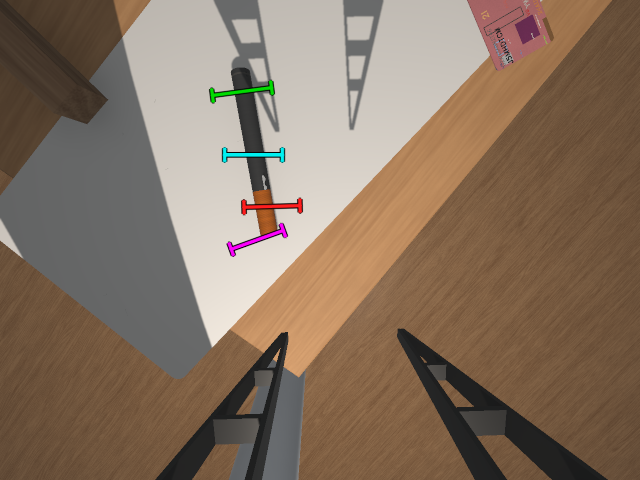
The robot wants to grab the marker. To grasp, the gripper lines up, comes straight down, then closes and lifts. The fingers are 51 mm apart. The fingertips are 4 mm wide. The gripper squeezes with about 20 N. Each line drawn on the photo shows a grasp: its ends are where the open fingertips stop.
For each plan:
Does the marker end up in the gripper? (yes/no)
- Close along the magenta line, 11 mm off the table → no
